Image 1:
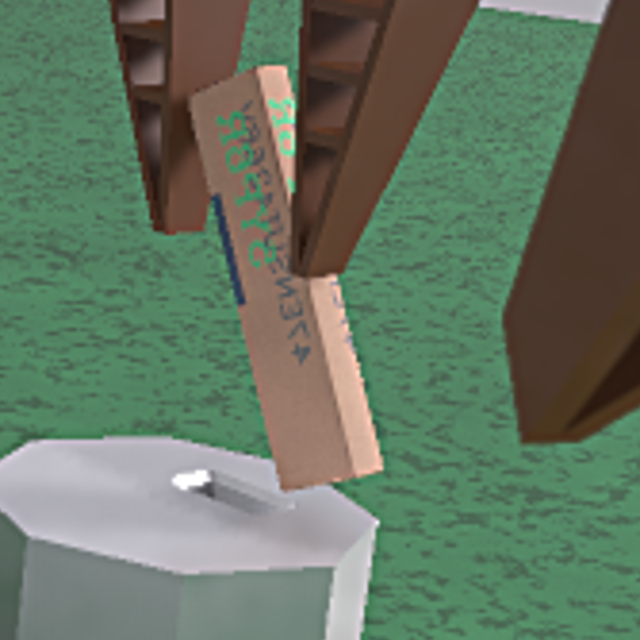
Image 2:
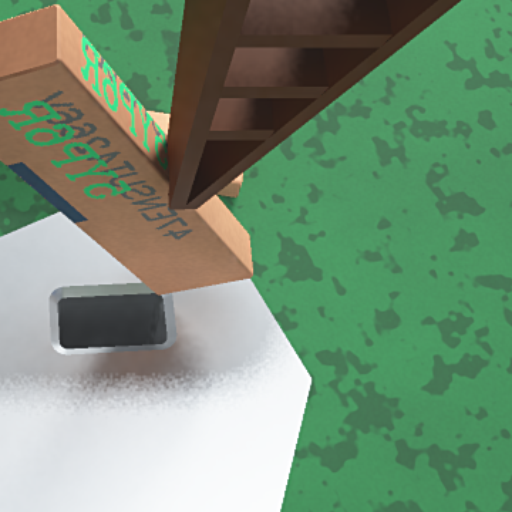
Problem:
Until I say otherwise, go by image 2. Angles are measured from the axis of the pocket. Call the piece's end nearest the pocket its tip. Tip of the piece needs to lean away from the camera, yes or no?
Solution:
No
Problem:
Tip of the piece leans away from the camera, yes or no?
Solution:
Yes
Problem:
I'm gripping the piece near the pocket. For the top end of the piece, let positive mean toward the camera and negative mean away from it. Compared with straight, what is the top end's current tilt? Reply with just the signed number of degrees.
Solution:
8
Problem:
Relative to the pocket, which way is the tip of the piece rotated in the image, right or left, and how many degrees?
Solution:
Right, 25 degrees
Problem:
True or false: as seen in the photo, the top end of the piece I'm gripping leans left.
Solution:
True
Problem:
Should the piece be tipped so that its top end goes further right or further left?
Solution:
right
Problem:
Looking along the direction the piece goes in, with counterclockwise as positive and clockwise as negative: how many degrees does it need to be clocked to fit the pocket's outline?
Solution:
3°
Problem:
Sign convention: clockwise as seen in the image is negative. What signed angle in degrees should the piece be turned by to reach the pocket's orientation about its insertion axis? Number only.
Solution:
3
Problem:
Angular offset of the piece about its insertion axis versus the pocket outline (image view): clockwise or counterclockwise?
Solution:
clockwise
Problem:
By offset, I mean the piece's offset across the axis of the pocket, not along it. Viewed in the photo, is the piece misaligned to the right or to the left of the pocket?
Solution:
Right
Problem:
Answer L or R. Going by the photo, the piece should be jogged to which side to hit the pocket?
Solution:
L
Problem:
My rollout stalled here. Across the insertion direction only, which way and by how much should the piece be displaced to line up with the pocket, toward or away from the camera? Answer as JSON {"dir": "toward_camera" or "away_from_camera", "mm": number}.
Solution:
{"dir": "toward_camera", "mm": 8.7}
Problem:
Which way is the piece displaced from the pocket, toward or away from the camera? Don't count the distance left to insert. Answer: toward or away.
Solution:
away
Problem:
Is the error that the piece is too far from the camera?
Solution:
Yes
